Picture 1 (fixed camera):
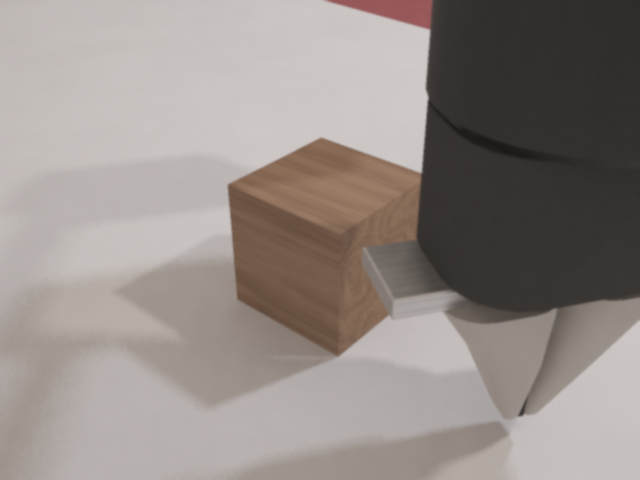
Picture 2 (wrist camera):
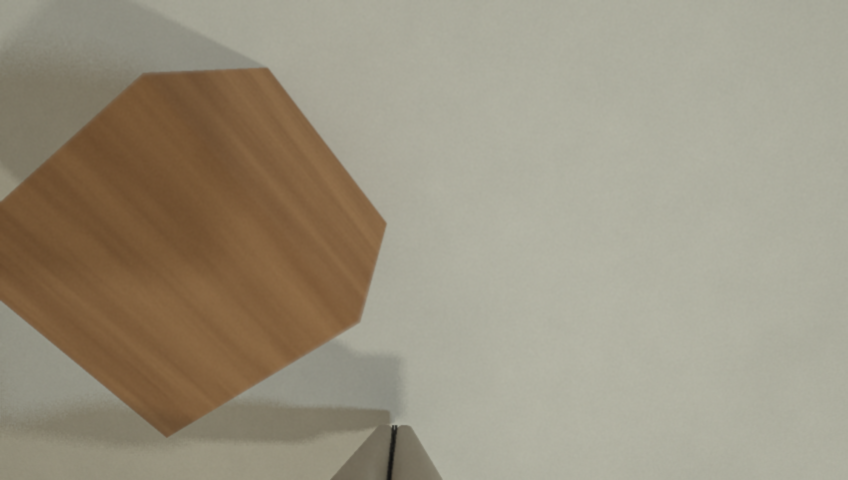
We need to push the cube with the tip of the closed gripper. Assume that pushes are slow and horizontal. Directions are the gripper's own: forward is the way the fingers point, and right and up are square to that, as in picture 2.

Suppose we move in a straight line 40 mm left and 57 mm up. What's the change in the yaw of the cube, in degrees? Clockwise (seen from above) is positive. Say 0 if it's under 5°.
35

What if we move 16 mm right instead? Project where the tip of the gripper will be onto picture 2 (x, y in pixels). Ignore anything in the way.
(445, 435)
